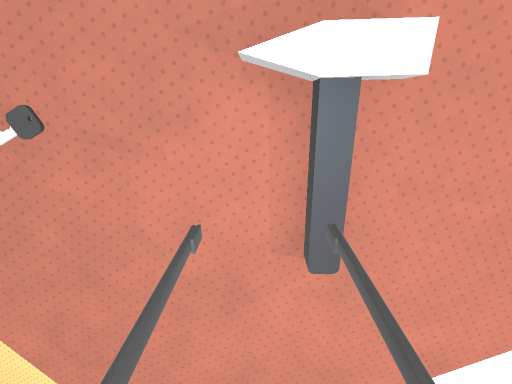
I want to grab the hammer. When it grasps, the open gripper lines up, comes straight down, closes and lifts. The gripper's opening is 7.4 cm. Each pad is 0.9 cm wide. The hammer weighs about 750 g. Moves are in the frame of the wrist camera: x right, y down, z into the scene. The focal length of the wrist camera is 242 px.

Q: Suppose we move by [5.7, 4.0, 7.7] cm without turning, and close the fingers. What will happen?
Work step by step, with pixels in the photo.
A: Open fingertips: [282, 261] and [364, 261]
Their height above the table: 1.5 cm
Way in: clear.
The fingers overlap it by 0.8 cm from their tips.
Width at the pads: 2.6 cm
Once gripped, the pads press on it head-on.
Weight: about 750 g
Center of mass: [344, 66], 15.9 cm horizontally from the middle of where it's gripped
That's more twist than the pads can resist.
Answer: It swings in the fingers, since they grip too far from its center of mass.
